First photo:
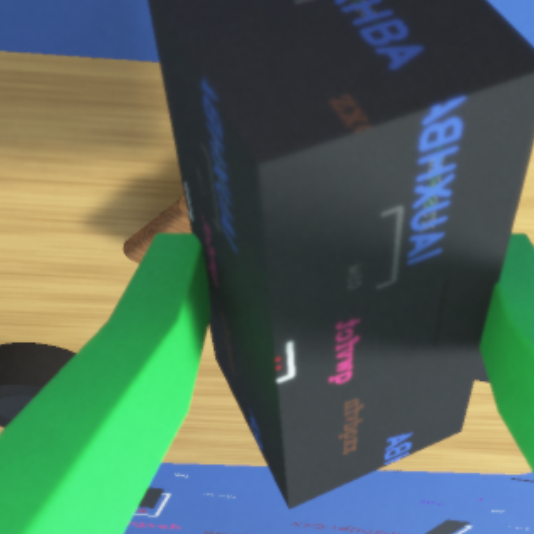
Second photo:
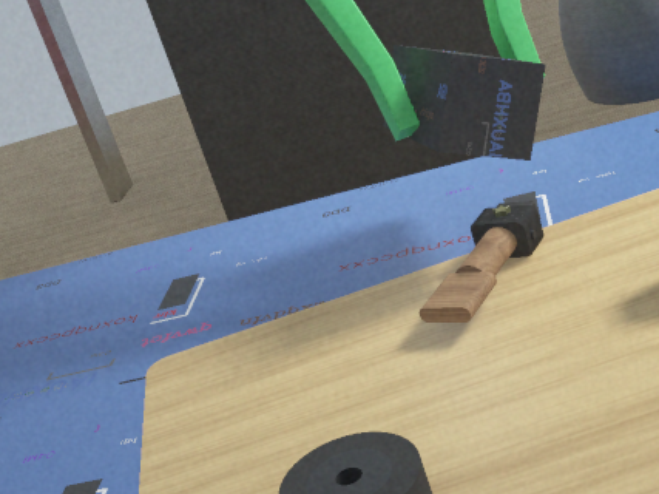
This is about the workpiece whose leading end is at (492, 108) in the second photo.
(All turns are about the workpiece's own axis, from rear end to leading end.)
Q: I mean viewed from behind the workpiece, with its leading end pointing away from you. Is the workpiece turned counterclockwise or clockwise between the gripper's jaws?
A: Counterclockwise
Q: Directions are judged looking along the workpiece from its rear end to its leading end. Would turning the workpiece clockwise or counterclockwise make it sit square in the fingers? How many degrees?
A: Clockwise, 26°
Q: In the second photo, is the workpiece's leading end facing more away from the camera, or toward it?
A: Toward
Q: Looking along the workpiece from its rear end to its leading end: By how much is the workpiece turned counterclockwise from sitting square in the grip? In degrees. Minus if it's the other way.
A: 26
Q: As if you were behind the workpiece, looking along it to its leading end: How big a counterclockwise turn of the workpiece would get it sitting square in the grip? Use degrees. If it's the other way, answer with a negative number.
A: -26
